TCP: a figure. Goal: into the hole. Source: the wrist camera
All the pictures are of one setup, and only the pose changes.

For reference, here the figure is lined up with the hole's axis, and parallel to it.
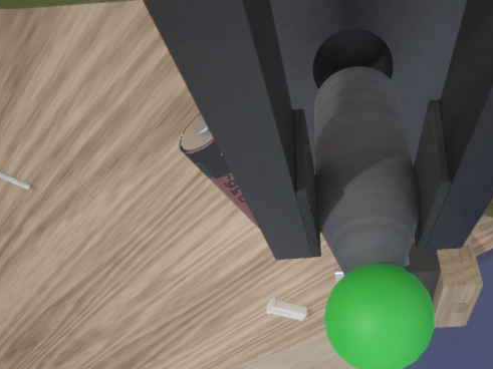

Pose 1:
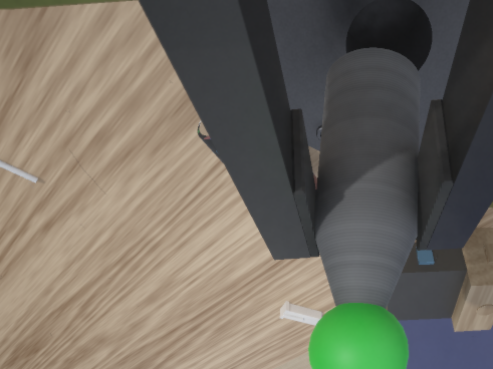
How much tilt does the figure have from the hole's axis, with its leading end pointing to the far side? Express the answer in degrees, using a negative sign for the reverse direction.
-18
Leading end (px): (372, 83)
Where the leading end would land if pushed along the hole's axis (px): (367, 44)
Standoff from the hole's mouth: 20.7 mm

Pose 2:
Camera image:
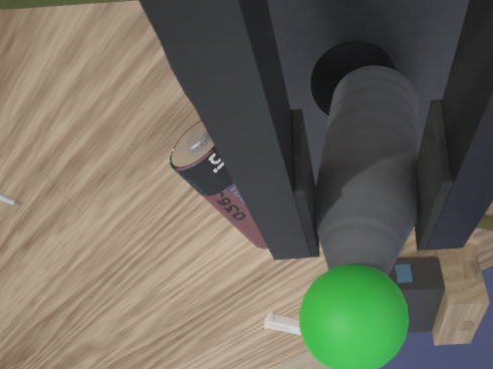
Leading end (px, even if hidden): (374, 106)
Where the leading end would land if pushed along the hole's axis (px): (372, 93)
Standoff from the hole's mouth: 6.5 mm

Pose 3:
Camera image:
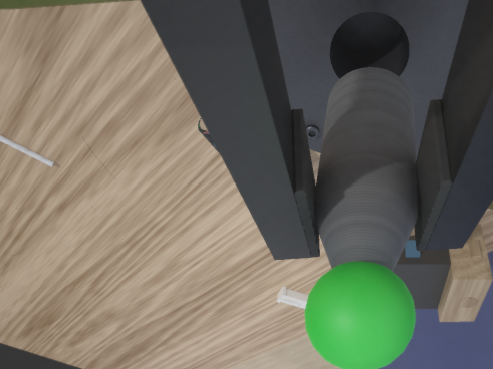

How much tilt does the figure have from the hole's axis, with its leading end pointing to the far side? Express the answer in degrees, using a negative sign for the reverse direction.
1
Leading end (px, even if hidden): (370, 108)
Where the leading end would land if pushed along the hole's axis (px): (368, 60)
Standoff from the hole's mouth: 25.3 mm

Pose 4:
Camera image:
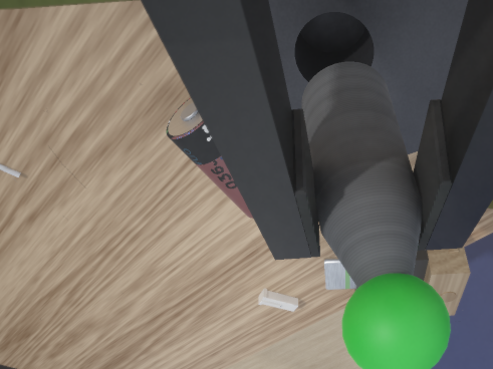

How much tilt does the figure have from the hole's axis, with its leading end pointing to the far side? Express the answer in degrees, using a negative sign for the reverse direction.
-5
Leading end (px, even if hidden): (345, 101)
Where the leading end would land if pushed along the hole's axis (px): (340, 51)
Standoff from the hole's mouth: 26.4 mm

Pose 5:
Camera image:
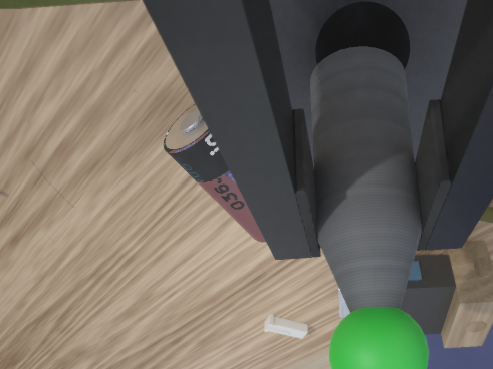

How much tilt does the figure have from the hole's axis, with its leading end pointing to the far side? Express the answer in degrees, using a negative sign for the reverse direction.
-22
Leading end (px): (357, 81)
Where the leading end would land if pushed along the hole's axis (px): (355, 64)
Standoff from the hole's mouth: 8.2 mm

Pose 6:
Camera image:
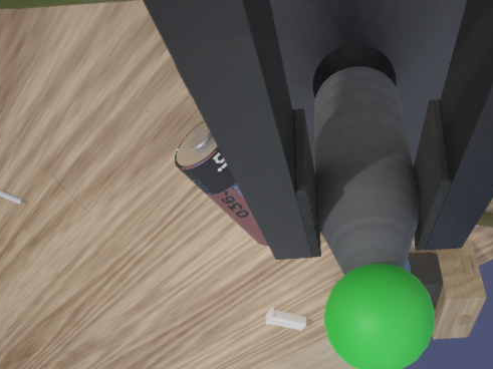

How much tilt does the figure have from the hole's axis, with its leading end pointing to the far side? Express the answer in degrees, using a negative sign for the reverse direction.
0
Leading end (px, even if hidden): (356, 107)
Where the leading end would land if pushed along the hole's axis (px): (354, 87)
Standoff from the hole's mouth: 9.9 mm

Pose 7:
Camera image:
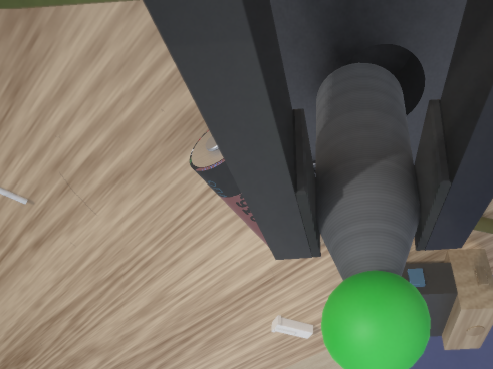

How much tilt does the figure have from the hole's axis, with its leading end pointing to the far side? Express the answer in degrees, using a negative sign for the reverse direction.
-3
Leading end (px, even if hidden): (359, 103)
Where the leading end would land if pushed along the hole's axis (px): (358, 91)
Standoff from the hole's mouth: 5.9 mm
